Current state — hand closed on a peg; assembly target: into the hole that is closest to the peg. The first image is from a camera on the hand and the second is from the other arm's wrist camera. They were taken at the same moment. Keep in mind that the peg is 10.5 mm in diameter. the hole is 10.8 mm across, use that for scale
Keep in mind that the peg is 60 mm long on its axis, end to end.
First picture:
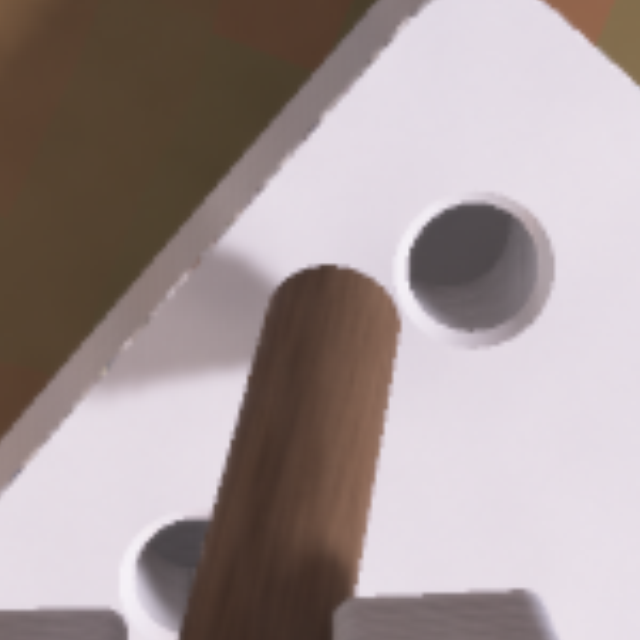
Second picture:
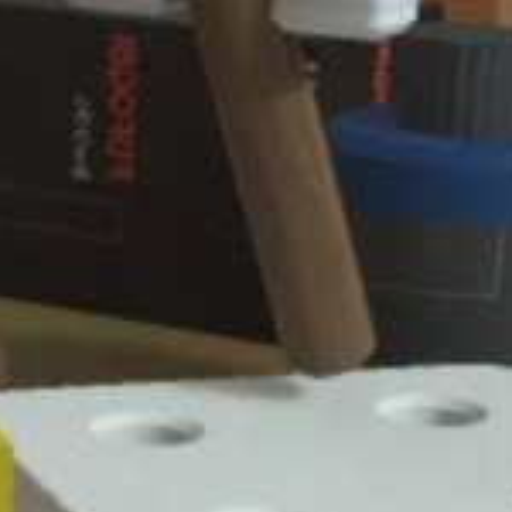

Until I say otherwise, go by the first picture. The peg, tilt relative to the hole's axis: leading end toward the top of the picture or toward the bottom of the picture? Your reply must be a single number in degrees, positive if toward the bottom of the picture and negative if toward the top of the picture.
-18
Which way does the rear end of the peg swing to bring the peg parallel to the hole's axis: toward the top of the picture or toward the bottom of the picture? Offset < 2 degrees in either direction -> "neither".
Up
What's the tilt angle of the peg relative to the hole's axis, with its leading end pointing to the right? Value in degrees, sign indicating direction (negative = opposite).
10
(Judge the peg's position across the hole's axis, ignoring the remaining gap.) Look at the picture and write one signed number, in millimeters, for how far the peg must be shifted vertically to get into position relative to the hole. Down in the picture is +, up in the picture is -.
-2.4 mm
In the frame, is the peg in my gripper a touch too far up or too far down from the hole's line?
down
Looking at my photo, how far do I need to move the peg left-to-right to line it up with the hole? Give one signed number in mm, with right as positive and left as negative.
+11.6 mm
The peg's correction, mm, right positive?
11.6 mm
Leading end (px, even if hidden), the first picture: [334, 315]
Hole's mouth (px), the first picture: [475, 270]
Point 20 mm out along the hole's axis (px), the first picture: [511, 332]
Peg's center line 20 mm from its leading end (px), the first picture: [301, 467]
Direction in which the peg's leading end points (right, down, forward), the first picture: [0.11, -0.54, 0.83]
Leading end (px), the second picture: [333, 359]
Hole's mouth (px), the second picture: [431, 410]
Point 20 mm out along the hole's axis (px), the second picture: [445, 239]
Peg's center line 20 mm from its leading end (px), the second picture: [292, 205]
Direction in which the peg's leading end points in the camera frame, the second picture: [0.28, 0.82, 0.50]
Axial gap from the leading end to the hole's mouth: 4.6 mm
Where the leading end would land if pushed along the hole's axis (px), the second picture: [330, 397]
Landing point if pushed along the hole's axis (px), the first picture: [331, 301]
